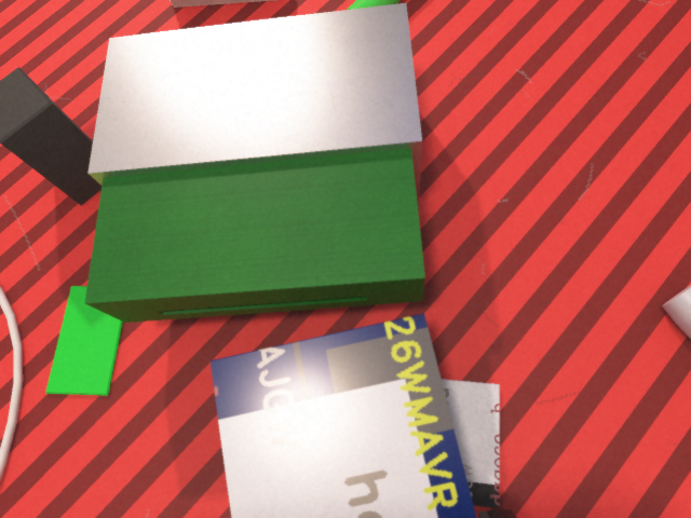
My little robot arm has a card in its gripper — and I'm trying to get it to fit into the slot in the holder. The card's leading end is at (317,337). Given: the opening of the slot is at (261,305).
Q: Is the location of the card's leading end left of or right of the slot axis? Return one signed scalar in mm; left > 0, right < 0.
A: -14.2
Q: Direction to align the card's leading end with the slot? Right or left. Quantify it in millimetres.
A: left, 14.2 mm
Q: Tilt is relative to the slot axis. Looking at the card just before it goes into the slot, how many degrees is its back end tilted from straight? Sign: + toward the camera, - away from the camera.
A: -4.6°
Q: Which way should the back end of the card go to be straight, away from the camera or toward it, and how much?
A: Toward the camera, 4.6 degrees.
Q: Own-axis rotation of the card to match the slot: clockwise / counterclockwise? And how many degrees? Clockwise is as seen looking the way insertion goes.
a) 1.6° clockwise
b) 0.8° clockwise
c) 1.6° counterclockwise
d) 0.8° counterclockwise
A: c
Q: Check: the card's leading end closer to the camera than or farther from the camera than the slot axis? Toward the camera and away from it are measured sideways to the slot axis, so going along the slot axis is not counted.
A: closer
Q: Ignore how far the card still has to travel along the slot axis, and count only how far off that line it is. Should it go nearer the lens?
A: No
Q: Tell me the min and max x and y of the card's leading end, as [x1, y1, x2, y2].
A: [215, 314, 418, 359]
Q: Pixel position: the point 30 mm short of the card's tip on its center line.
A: (342,464)
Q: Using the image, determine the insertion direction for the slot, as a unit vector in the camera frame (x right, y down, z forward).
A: [-0.04, -0.93, 0.37]
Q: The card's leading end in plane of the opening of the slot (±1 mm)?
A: no
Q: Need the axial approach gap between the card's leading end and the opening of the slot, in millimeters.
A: 10.9 mm
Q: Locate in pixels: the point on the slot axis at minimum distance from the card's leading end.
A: (260,346)
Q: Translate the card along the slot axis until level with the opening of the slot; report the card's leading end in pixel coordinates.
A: (316,294)
